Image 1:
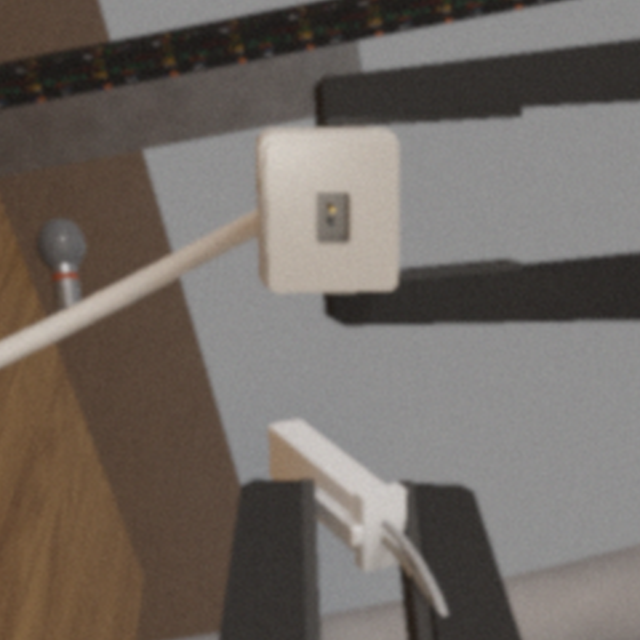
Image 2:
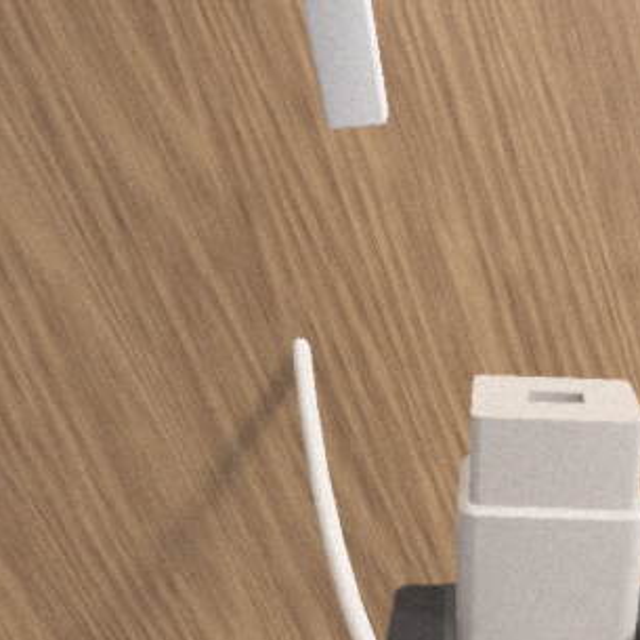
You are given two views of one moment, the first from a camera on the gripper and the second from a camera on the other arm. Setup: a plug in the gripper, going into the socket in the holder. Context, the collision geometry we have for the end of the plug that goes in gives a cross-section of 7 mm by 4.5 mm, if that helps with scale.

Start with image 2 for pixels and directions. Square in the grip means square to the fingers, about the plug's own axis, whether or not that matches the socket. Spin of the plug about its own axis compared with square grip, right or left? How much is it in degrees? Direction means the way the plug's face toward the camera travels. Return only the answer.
4° right
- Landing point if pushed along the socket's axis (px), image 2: (365, 373)

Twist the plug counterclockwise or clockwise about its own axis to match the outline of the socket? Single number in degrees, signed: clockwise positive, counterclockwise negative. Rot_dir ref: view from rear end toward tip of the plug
2

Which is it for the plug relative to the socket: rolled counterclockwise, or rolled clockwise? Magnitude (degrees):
2° counterclockwise
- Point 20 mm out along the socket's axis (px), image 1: (343, 231)
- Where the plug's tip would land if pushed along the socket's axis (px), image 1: (279, 391)

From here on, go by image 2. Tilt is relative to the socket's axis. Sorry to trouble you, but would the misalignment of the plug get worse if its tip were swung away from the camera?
Yes

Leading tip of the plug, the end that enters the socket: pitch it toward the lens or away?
Toward the lens
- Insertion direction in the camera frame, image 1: [-0.06, -0.26, 0.96]
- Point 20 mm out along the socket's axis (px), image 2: (565, 232)
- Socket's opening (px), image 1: (333, 217)

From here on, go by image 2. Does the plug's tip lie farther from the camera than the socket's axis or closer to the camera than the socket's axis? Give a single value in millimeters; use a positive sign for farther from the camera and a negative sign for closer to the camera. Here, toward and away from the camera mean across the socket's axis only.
9.0
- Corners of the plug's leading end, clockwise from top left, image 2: (331, 114), (388, 109), (386, 125), (328, 130)
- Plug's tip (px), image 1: (284, 447)
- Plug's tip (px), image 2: (358, 119)
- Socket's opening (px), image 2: (555, 397)
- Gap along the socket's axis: 30.9 mm
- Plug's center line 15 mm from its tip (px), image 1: (338, 492)
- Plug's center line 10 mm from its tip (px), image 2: (342, 30)

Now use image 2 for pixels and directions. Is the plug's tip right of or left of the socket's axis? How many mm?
25.0 mm left

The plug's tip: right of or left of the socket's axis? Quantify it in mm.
25.0 mm left

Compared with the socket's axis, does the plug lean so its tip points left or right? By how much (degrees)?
7° right

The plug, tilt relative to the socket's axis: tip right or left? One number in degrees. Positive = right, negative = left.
7
